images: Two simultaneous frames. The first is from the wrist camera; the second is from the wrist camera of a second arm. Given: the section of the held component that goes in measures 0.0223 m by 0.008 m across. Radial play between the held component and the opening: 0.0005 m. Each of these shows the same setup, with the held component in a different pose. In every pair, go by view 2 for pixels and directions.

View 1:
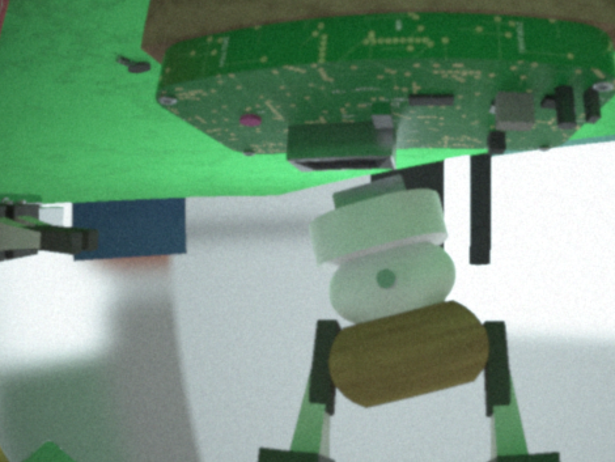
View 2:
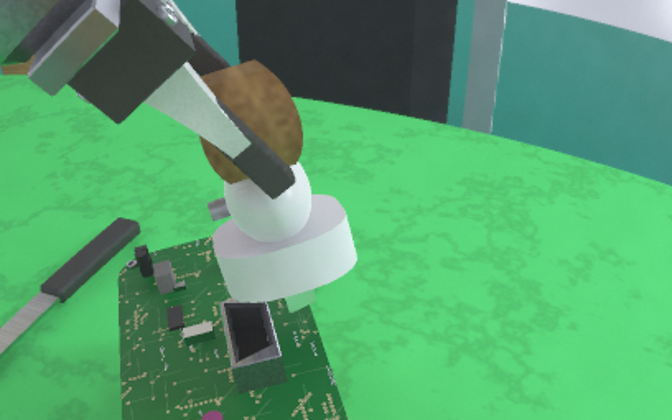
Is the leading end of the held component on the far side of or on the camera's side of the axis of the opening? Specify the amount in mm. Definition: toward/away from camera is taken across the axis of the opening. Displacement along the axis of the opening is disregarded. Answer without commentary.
5.6 mm to the far side
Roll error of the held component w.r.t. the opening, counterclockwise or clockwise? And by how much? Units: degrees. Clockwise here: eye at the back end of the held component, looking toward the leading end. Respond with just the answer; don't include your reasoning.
0°
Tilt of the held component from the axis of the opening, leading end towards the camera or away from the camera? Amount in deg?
15° towards
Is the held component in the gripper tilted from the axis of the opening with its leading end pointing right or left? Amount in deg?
5° right
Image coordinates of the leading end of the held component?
(298, 294)
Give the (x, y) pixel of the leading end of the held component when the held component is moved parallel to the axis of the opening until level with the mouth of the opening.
(300, 302)

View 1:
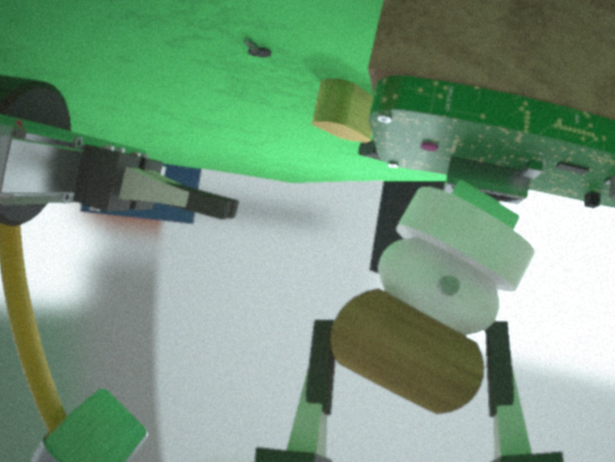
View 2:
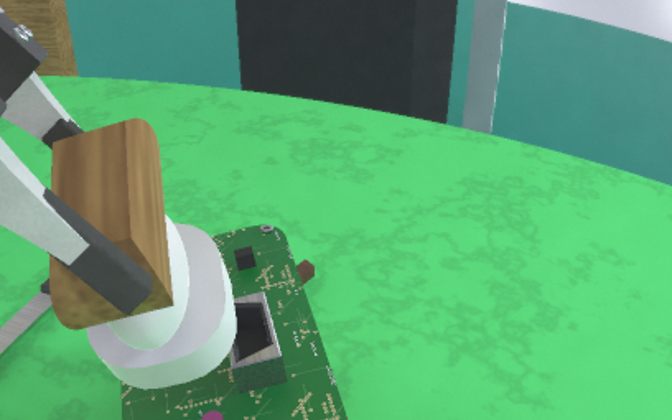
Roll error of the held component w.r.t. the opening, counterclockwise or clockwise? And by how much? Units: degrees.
5° clockwise
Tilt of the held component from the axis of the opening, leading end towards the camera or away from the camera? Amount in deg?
19° away
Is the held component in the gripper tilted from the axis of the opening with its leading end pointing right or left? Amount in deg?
5° right
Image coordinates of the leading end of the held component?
(176, 332)
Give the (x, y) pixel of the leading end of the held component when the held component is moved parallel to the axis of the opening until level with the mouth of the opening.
(182, 347)

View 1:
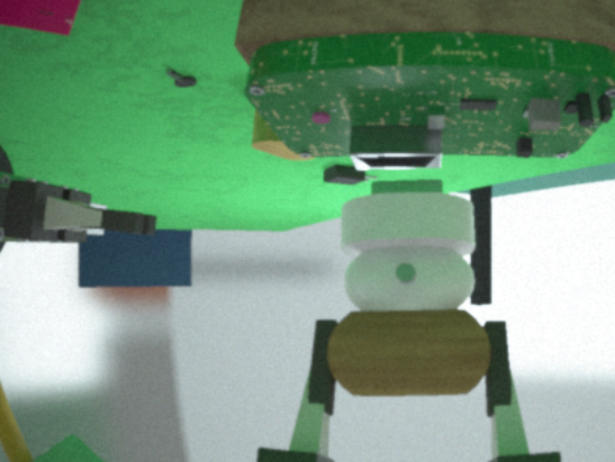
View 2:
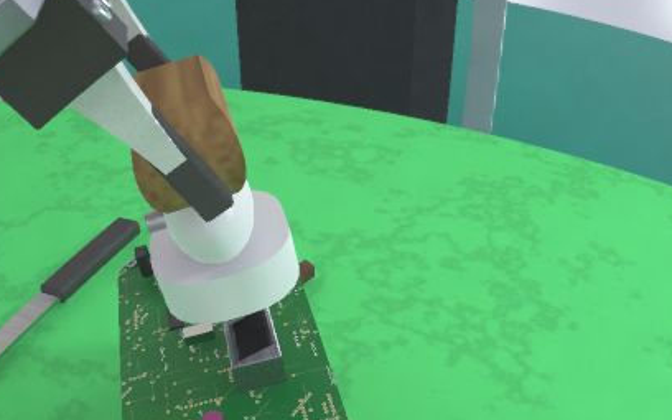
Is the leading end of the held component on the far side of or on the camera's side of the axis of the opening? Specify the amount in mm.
3.7 mm to the far side
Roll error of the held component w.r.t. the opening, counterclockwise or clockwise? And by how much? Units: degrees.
0°
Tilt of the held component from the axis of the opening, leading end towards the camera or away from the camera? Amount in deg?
1° towards
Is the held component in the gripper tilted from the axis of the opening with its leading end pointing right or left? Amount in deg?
3° right
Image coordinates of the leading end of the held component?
(238, 298)
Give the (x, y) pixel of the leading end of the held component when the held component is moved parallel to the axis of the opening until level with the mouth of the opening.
(243, 319)

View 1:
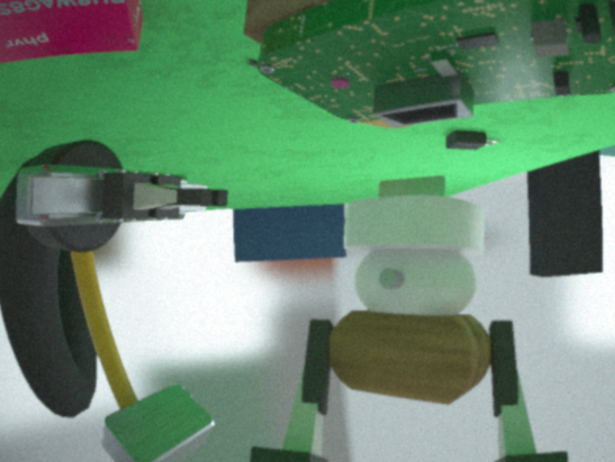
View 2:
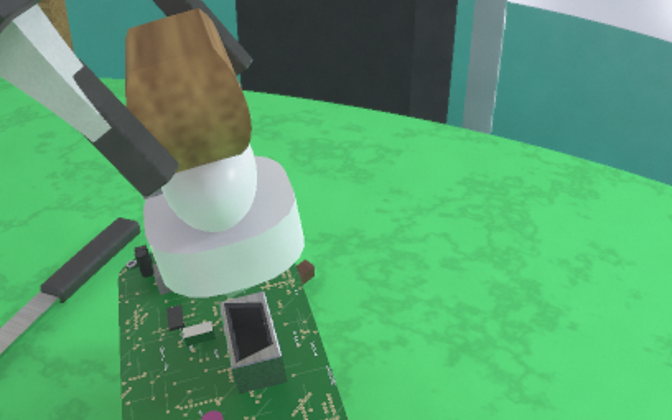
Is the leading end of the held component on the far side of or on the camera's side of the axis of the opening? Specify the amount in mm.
2.3 mm to the camera's side
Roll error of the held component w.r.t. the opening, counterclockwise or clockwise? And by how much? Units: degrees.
0°
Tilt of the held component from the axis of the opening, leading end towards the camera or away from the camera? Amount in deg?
0°
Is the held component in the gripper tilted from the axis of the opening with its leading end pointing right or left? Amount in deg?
2° right
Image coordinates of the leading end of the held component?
(237, 270)
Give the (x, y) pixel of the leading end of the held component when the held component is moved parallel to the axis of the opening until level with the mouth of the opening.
(253, 331)

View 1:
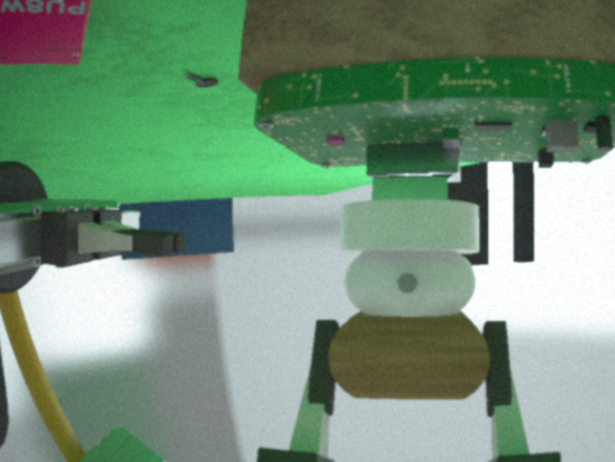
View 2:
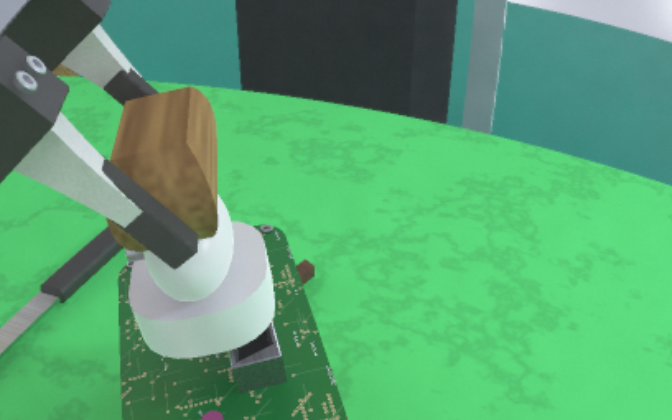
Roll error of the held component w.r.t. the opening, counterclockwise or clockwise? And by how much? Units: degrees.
6° clockwise
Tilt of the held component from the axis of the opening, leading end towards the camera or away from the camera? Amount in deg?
0°
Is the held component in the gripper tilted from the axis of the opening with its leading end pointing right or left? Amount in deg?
0°
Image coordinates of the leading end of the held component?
(215, 329)
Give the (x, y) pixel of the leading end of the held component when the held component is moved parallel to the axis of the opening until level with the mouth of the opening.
(217, 335)

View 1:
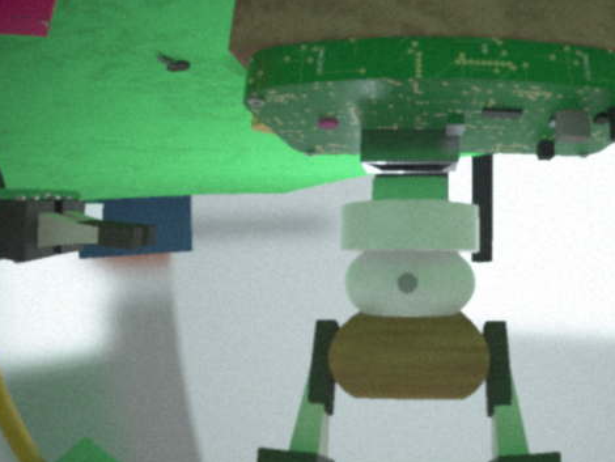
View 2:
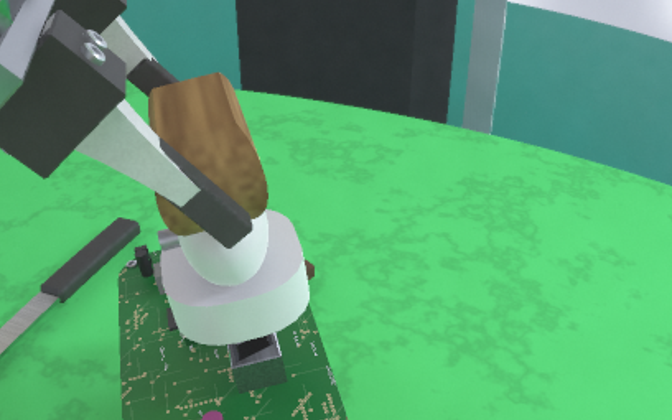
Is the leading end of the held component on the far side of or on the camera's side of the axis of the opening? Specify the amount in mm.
0.0 mm
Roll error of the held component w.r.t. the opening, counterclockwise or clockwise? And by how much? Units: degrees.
0°
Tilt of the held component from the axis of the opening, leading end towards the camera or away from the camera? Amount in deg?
0°
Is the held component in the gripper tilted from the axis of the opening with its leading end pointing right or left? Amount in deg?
0°
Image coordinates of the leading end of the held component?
(245, 316)
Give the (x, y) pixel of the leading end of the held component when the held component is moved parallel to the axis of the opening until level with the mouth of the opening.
(248, 327)
